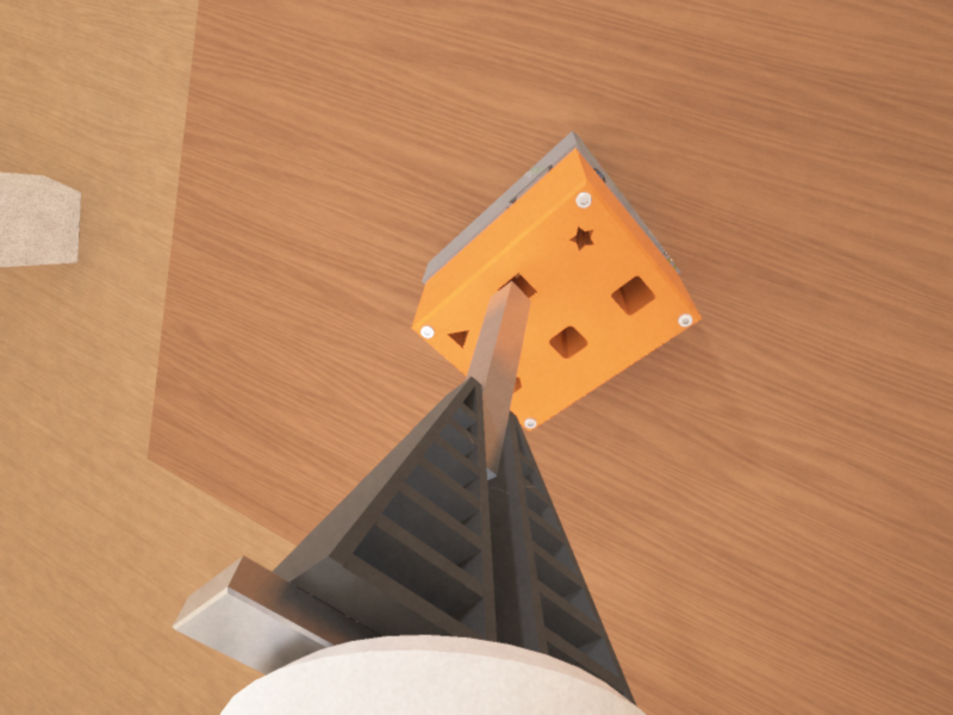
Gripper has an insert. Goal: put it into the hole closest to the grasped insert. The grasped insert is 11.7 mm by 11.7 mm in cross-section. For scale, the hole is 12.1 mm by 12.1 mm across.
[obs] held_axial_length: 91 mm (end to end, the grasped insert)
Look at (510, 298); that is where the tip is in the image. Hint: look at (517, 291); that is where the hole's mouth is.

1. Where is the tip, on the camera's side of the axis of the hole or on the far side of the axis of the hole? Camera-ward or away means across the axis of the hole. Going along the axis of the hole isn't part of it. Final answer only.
Camera's side

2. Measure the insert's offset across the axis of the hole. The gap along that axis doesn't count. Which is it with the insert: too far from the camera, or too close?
Too close to the camera, 2.3 mm.

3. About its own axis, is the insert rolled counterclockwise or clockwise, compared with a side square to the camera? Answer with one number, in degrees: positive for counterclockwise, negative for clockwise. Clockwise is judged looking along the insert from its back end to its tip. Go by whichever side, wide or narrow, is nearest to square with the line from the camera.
-35.7

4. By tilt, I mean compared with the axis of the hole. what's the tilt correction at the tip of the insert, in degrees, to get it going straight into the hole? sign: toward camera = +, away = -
-4.9°

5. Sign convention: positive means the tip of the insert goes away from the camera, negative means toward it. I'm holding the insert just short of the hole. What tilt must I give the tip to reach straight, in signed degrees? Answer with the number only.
4.9

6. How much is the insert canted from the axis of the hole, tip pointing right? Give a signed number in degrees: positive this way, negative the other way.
+6.6

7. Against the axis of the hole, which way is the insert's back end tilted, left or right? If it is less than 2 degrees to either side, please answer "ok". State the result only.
Left

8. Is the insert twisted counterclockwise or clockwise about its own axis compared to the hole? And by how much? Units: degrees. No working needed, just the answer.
0.0 degrees

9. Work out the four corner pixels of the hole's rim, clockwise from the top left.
(497, 290), (518, 272), (537, 292), (516, 308)

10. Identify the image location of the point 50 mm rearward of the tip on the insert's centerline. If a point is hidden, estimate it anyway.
(491, 377)

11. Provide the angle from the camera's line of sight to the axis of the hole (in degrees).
26.4 degrees

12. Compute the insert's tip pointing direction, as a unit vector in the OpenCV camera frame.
[0.17, -0.62, 0.77]

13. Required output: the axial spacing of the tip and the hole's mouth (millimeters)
11.7 mm

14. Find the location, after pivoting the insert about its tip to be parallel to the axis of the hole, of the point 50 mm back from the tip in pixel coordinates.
(508, 368)

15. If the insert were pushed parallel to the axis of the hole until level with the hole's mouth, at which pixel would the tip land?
(511, 286)

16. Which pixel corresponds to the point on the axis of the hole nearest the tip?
(517, 304)
